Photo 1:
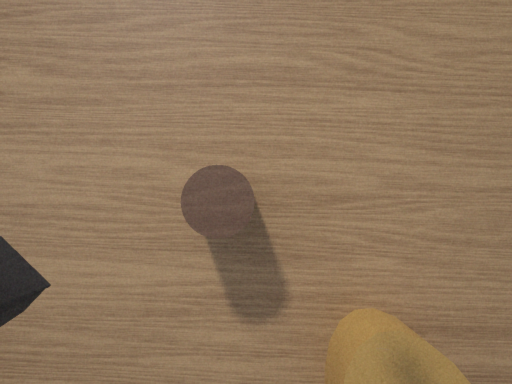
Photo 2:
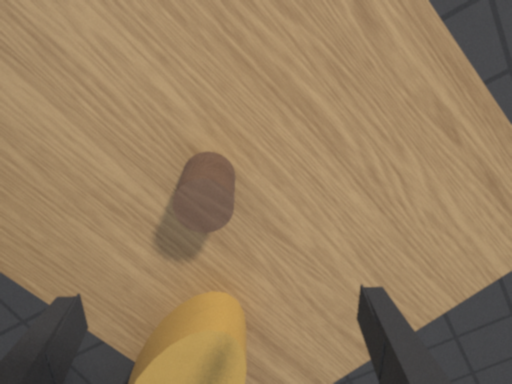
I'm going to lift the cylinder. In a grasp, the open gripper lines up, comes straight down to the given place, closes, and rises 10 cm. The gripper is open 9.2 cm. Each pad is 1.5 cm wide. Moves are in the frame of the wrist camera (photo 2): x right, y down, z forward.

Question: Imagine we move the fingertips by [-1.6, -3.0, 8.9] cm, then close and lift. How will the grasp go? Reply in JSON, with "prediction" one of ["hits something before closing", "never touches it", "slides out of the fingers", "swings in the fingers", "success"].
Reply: {"prediction": "never touches it"}

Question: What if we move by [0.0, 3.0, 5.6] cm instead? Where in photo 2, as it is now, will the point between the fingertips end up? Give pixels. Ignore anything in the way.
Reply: [231, 336]

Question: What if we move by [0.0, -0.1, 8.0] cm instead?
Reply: [234, 263]

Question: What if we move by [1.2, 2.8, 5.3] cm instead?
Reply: [257, 334]

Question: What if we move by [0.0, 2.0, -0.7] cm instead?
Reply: [220, 374]

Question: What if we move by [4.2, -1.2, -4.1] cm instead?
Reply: [386, 303]

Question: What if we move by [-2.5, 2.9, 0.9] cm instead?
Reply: [154, 380]

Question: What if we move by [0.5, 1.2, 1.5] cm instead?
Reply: [239, 327]
